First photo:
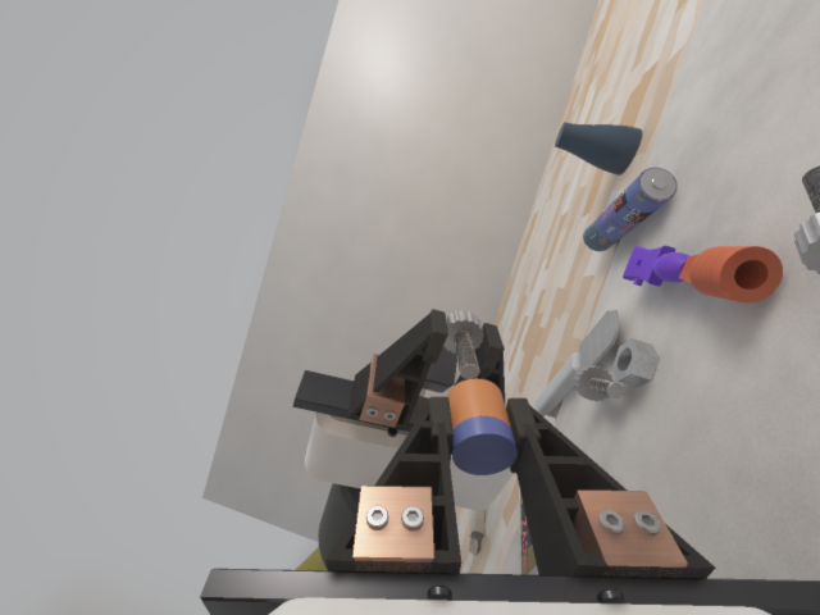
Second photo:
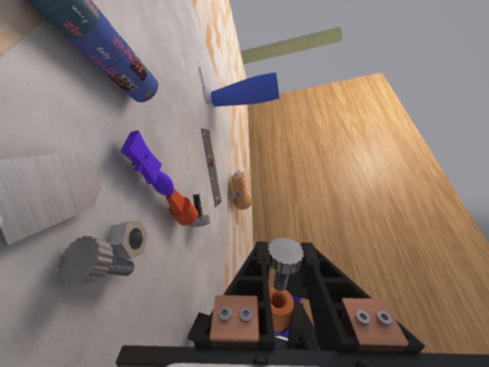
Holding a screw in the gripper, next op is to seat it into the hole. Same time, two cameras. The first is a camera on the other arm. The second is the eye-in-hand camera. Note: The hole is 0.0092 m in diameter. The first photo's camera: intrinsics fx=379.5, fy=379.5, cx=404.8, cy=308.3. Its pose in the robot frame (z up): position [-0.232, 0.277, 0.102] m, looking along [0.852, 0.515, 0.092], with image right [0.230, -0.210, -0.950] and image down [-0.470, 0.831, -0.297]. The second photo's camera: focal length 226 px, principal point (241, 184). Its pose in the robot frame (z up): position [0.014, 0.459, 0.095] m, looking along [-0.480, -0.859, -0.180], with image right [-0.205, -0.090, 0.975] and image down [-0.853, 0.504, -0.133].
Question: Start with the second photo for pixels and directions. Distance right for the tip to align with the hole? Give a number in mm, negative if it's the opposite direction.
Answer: 0.5
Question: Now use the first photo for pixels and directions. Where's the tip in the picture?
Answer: (469, 372)
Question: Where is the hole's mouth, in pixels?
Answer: (473, 398)
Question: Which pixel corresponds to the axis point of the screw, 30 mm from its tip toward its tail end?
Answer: (460, 328)
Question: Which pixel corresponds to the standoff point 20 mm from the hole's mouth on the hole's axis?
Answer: (466, 363)
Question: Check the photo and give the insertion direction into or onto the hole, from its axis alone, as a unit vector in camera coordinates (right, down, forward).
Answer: [-0.01, 0.52, -0.85]
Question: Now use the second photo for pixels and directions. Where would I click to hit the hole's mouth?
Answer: (278, 300)
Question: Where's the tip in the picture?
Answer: (279, 286)
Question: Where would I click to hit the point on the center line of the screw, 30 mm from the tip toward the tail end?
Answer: (285, 251)
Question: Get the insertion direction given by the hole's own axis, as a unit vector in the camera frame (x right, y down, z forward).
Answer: [-0.02, 0.86, 0.51]
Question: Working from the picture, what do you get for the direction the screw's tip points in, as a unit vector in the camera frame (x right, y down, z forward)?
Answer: [-0.03, 0.86, 0.51]
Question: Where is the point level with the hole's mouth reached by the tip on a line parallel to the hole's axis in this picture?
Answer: (277, 300)
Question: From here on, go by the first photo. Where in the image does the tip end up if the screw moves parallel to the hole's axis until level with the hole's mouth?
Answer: (475, 399)
